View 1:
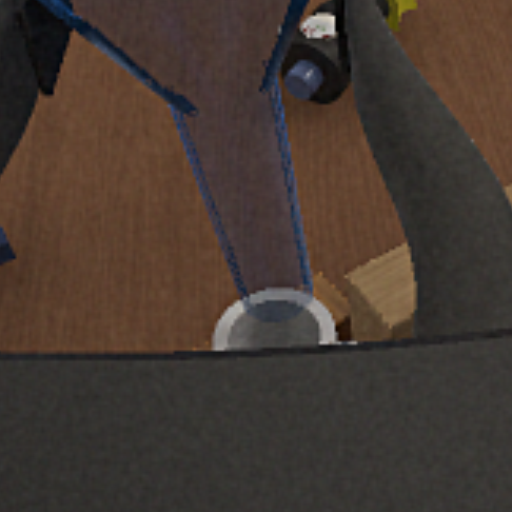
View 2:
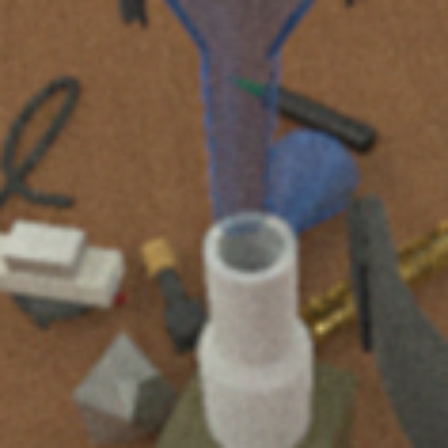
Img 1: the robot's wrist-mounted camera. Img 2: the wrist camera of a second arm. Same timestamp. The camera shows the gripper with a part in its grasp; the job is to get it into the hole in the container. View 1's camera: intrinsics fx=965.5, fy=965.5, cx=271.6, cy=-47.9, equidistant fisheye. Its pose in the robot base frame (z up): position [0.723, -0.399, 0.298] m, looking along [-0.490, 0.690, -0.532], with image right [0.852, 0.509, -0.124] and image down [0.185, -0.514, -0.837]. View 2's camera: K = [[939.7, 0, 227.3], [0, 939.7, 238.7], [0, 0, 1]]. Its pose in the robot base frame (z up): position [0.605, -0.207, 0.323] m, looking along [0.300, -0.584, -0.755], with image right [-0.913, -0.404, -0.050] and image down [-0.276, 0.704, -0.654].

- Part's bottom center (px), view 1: (277, 292)
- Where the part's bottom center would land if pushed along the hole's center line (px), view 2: (242, 249)
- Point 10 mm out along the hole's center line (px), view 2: (248, 215)
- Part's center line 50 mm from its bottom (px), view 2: (240, 16)
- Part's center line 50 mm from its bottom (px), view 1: (211, 44)
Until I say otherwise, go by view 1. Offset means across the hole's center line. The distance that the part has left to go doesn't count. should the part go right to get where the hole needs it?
no
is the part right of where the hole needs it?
yes
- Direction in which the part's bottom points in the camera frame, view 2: [0.01, 0.66, 0.75]
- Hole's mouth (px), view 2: (250, 246)
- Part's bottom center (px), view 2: (240, 215)
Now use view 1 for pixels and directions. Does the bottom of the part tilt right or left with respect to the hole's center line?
Right
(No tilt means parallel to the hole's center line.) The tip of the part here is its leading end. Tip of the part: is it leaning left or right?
Right.
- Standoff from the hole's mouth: 11 mm
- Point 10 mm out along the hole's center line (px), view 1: (266, 300)
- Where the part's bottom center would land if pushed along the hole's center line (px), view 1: (285, 332)
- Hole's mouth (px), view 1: (274, 336)
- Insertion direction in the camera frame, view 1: [0.12, 0.84, 0.53]
